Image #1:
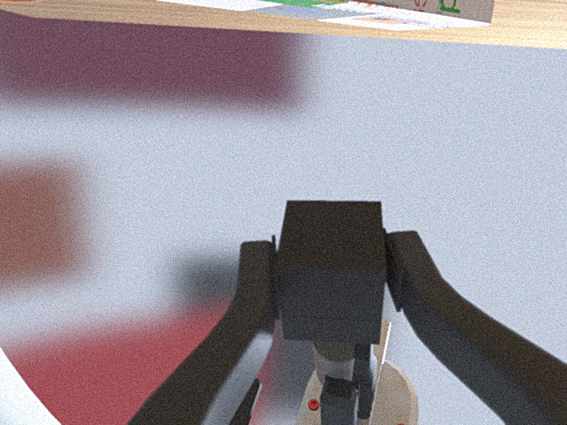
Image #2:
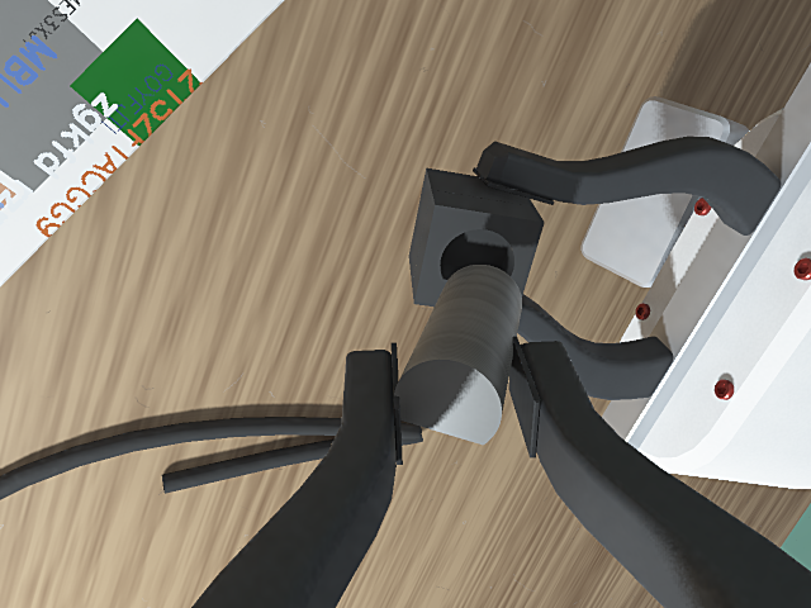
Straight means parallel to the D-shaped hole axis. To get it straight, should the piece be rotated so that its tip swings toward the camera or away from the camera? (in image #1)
Away from the camera
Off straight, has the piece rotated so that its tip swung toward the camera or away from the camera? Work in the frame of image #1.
Toward the camera
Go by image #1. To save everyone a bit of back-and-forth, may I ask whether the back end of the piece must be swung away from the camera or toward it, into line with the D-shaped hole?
Toward
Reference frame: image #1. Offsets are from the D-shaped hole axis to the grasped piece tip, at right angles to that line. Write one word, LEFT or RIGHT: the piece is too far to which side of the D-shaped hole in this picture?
RIGHT
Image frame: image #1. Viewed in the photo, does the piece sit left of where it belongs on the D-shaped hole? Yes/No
No
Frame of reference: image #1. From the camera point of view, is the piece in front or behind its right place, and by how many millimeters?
Behind, 1 mm
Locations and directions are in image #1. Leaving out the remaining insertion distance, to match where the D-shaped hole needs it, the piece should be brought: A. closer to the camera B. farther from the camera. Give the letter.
A
